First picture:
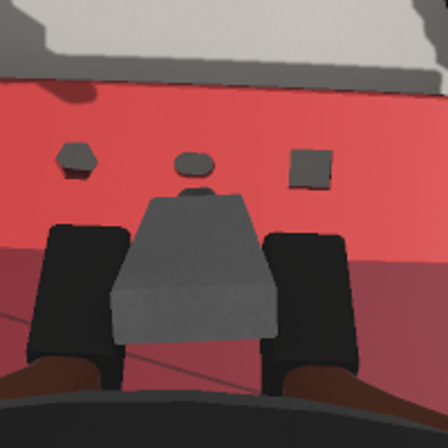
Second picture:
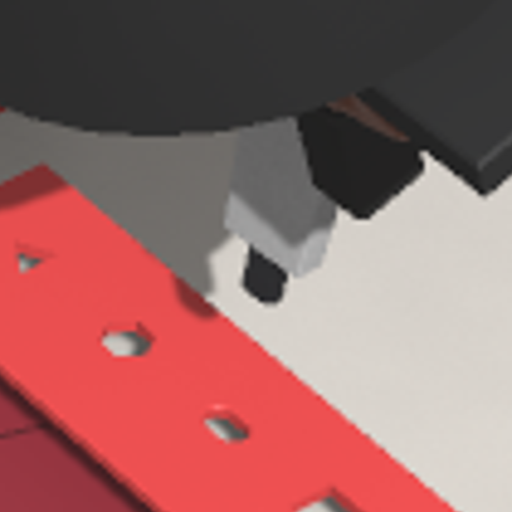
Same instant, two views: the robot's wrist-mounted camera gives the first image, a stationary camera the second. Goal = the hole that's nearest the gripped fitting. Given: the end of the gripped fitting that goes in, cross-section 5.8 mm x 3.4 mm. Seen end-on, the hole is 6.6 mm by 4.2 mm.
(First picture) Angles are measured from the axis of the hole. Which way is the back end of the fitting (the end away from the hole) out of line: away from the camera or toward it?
Toward it
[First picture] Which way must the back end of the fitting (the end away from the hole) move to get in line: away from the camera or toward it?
Away from the camera
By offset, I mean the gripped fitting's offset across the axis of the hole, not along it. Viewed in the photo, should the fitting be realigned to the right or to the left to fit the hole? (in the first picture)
Left
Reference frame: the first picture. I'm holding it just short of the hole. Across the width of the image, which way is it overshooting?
To the right.
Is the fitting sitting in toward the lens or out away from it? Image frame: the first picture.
in
